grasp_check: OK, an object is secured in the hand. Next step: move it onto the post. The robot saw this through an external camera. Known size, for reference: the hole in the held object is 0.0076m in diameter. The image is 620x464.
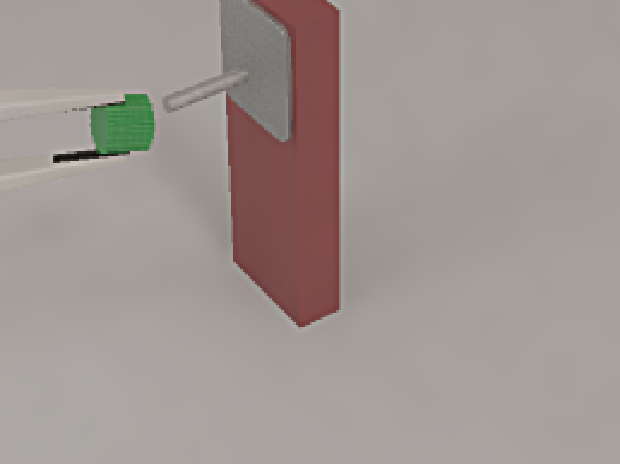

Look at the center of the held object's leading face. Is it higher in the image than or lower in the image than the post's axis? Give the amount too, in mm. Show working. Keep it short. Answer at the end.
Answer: Leading end at (145, 122), post at (166, 105)
Gap along the axis ≈ 12.4 mm
Pushed straight on, it lands at (170, 112)
Its miss has a component of 8.0 px down in the image
Scale that way ≈ 2.35 px/mm
Offset = 8.0 / 2.35 = 3.4 mm
So: lower, 3.4 mm
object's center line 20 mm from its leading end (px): (100, 124)
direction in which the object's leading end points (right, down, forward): [0.96, -0.04, 0.27]
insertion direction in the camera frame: [0.89, -0.34, 0.31]
